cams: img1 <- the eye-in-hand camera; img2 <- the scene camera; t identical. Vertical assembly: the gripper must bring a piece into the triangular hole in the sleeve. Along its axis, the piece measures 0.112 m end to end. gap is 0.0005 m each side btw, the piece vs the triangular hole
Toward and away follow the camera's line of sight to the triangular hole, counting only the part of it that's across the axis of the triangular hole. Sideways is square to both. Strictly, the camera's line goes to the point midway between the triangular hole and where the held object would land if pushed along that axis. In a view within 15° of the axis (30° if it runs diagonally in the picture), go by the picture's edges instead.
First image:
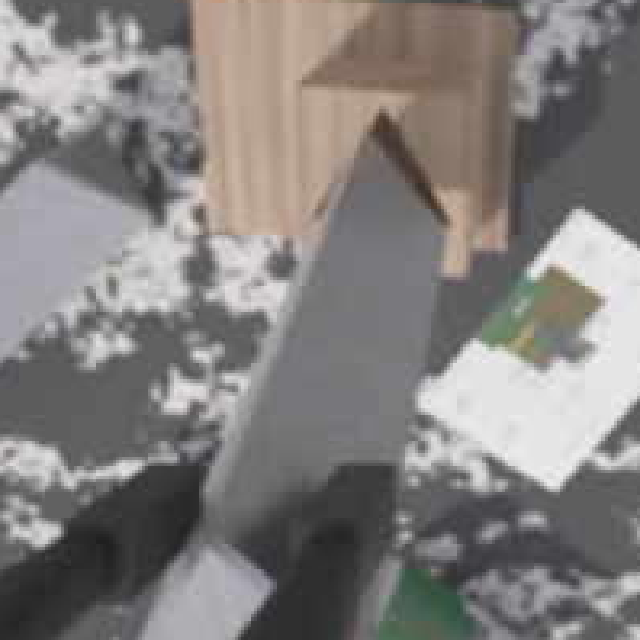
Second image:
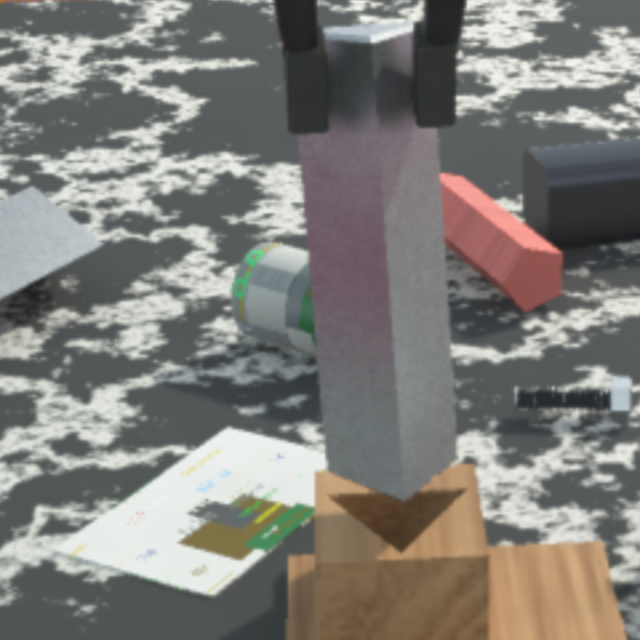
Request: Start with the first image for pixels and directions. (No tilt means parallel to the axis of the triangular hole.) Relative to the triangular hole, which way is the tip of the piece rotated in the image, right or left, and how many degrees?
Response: Left, 6 degrees

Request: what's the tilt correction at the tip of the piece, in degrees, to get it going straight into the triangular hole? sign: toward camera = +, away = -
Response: -8°

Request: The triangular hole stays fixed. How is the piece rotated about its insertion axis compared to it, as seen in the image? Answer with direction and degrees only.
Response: counterclockwise 4 degrees
